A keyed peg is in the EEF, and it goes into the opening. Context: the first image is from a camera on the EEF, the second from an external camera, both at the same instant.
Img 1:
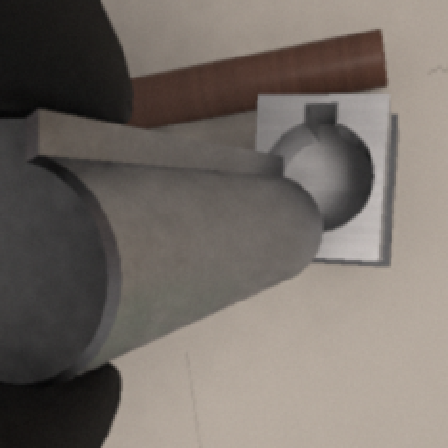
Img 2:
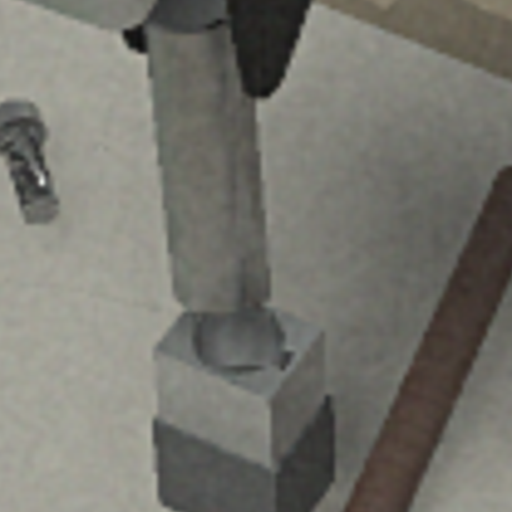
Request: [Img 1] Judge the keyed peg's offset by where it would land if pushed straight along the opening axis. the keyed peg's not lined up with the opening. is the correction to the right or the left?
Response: to the right

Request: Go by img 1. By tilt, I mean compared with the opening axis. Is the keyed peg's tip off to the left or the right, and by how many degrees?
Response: The right, 5°

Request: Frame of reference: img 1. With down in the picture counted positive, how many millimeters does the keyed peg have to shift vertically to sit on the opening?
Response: -8 mm

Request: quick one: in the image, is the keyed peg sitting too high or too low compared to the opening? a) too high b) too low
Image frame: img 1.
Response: b

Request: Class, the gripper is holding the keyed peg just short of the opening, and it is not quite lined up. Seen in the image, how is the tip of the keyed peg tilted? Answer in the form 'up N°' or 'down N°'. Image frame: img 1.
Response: up 5°
